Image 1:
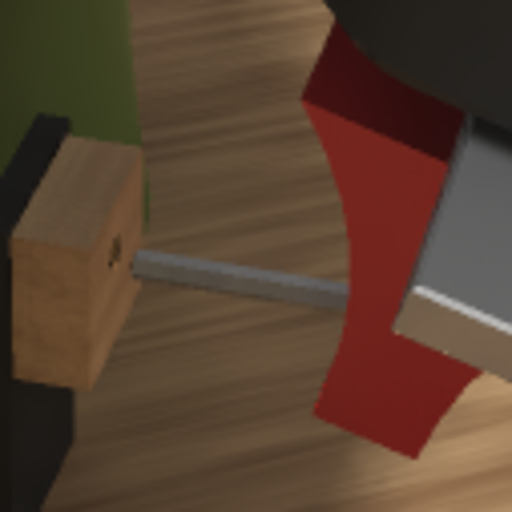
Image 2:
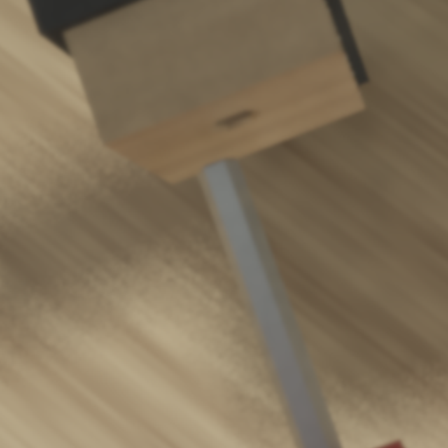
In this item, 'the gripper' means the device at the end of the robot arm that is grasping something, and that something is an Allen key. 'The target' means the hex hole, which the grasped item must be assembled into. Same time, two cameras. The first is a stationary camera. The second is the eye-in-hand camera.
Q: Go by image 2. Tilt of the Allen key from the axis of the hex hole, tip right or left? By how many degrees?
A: 0°

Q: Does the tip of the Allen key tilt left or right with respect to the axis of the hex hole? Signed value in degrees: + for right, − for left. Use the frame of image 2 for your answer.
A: 0

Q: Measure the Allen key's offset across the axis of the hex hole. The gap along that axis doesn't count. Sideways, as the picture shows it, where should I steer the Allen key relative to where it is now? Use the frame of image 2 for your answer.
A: Further right

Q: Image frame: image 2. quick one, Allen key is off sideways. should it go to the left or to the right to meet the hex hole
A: to the right

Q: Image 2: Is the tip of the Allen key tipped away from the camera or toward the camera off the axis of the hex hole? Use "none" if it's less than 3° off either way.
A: none

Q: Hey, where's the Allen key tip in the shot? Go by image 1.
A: [134, 263]

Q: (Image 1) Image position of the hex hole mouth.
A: [115, 253]

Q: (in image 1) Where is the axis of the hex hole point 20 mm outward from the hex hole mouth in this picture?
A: [280, 280]

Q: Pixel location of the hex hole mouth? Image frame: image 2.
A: [235, 120]

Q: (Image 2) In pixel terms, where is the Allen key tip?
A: [216, 165]

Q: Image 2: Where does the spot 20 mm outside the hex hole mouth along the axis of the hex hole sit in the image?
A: [318, 347]

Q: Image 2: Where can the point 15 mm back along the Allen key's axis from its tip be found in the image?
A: [279, 337]

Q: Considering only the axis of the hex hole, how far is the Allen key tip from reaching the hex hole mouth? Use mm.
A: 3.1 mm

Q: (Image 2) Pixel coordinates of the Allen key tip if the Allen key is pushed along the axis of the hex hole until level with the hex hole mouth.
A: [204, 129]

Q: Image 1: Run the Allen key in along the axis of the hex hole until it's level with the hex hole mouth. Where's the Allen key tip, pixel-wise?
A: [108, 259]
